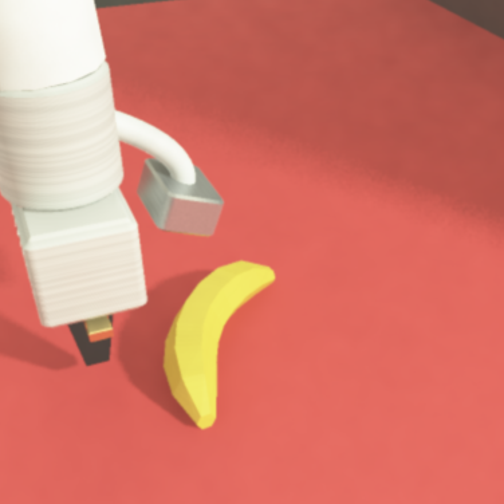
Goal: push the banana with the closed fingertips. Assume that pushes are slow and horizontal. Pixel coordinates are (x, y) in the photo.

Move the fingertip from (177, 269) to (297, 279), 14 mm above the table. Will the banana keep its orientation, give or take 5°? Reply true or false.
false
